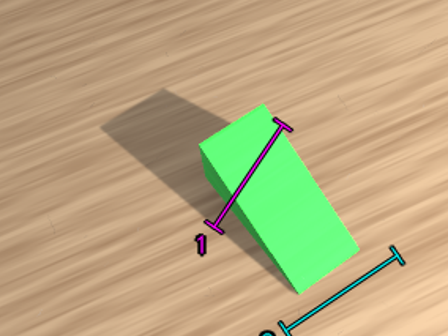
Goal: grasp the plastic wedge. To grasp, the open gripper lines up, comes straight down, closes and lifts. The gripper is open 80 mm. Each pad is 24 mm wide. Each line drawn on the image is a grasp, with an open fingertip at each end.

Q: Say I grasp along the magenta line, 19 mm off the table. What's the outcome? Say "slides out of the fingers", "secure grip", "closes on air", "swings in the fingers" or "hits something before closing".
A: secure grip
